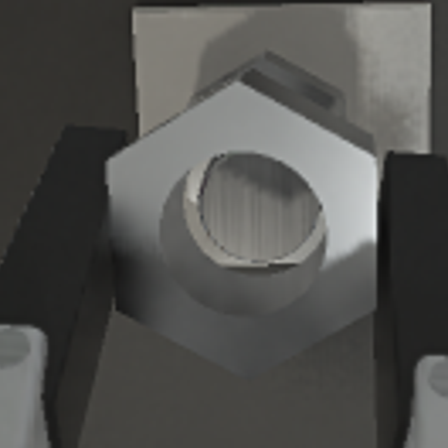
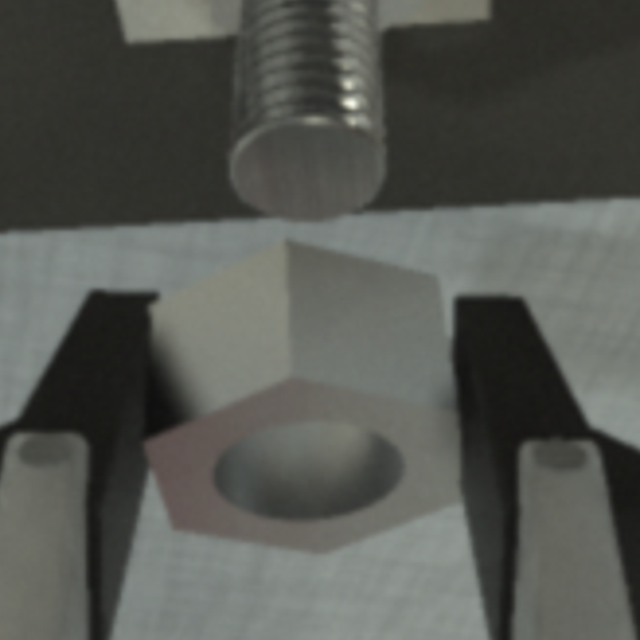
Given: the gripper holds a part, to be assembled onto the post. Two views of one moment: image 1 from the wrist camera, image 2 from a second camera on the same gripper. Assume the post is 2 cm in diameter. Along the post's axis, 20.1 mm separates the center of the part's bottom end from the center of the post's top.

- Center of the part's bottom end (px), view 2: [302, 337]
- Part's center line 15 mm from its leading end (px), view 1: [245, 231]
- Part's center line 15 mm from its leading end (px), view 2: [308, 456]
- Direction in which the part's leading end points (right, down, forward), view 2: [-0.06, -0.67, 0.74]
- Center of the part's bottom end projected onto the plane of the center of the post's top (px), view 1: [262, 170]
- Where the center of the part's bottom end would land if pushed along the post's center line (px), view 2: [304, 205]
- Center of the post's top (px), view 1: [259, 206]
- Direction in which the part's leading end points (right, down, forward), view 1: [0.03, -0.21, 0.98]
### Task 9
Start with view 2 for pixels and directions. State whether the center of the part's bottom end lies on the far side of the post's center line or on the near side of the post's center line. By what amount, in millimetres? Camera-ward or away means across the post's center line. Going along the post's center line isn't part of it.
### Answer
Far side, 6 mm
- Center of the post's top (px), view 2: [306, 174]
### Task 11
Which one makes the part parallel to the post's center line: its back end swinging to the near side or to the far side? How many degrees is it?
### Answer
Near side, 1.8°
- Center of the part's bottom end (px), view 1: [257, 204]
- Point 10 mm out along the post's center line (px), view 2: [305, 236]
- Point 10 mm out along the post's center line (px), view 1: [256, 223]
